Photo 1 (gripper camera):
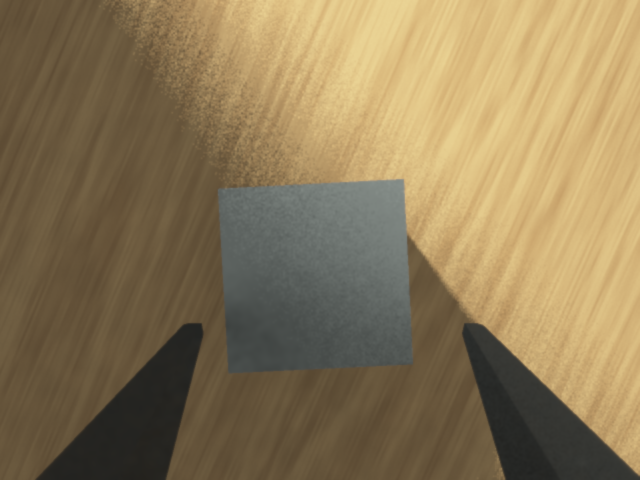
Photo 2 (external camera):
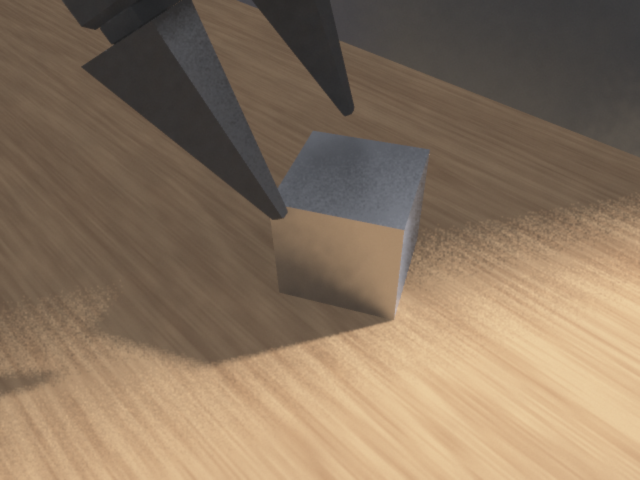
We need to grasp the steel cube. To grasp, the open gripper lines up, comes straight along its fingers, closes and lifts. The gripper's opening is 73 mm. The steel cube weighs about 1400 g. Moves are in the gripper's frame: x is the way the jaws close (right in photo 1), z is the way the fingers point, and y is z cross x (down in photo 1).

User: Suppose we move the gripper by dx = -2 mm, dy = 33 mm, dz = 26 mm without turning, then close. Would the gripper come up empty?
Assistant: Yes

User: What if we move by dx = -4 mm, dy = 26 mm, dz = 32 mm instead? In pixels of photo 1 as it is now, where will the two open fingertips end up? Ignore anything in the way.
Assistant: (224, 321) and (417, 321)

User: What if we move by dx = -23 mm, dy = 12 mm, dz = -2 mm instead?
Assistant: (127, 362) and (377, 363)

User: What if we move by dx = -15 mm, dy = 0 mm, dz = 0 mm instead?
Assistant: (149, 327) and (409, 328)

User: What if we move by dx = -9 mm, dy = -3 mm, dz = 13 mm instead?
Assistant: (181, 289) and (421, 288)

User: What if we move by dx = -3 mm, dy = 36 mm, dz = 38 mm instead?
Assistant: (232, 329) and (412, 329)

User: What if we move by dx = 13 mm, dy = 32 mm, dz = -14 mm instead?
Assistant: (252, 441) and (503, 442)

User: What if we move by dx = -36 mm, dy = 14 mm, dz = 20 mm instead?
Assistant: (118, 317) and (331, 317)
